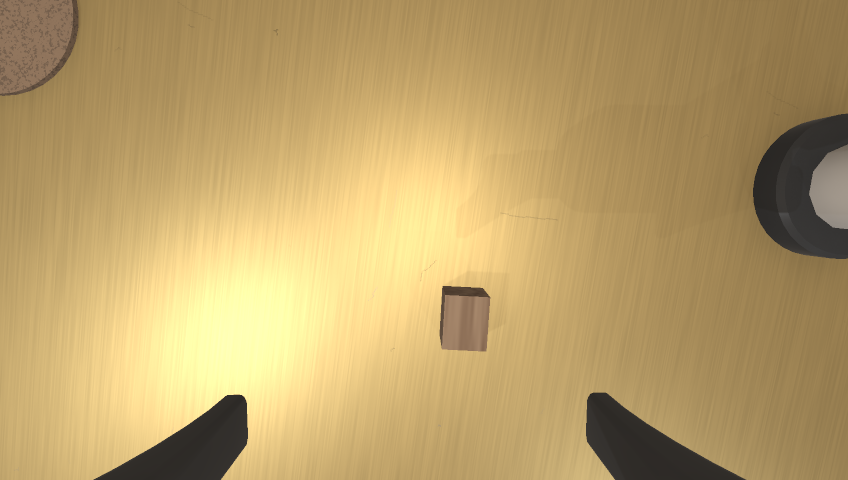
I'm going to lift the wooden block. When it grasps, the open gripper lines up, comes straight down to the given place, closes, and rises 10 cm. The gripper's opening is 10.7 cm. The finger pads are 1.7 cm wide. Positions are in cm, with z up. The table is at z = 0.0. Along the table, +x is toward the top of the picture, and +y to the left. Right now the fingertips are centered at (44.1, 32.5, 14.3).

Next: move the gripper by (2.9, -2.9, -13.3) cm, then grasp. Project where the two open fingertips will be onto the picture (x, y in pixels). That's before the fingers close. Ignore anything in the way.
(379, 265) and (546, 265)

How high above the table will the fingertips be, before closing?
1.0 cm

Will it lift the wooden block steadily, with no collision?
No

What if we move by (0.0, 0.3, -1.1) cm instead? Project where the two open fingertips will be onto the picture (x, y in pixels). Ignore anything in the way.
(251, 404) and (564, 402)
